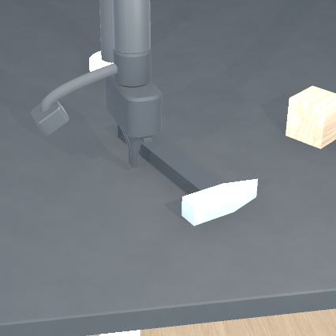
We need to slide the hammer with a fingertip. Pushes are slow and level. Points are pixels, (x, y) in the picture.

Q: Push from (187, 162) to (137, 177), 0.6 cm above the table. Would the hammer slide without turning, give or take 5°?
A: No
